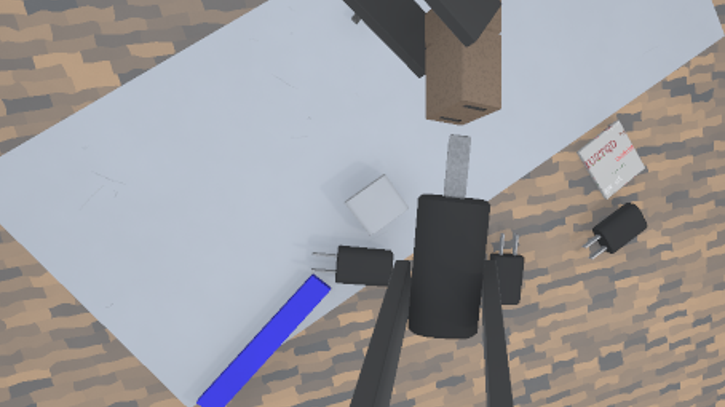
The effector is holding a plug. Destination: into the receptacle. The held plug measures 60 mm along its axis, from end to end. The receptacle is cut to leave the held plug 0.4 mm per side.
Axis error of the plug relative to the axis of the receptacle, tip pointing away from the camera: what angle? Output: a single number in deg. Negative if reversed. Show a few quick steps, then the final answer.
If it were straight, the plug would be seen about 76° from end-on
It's seen about 85° from end-on
Its tail end leans 85 - 76 = 9° further from the camera, so its tip points nearer to the camera
Final answer: -9
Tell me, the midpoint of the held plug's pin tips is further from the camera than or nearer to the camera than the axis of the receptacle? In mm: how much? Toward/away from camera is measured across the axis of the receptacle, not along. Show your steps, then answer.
Tip at [459, 137], receptacle at [462, 113]
Gap along the axis ≈ 2.6 mm
Pushed straight in, it lands at [459, 128]
Its miss has a component of 15.0 px further from the camera
Scale that way ≈ 0.95 px/mm
Offset = 15.0 / 0.95 = 15.8 mm
Final answer: Further, 15.8 mm
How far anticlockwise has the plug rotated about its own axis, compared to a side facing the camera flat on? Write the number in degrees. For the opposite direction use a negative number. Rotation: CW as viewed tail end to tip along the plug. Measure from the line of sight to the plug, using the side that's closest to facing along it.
-2
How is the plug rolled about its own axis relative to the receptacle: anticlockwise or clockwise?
Anticlockwise
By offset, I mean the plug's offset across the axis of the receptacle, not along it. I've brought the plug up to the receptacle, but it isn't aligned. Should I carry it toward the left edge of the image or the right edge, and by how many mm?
The right edge, 0.8 mm
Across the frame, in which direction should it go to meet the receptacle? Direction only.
right
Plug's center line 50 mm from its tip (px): [445, 295]
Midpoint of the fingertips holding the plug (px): [446, 279]
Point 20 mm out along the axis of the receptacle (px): [462, 186]
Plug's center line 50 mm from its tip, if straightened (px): [460, 299]
